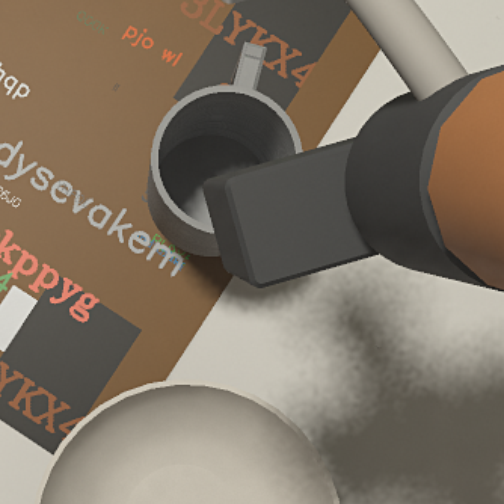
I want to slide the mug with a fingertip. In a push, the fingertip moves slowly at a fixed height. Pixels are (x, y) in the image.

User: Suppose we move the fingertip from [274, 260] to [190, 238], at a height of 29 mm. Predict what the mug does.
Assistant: It slides, and turns clockwise by about 40° (seen from above).
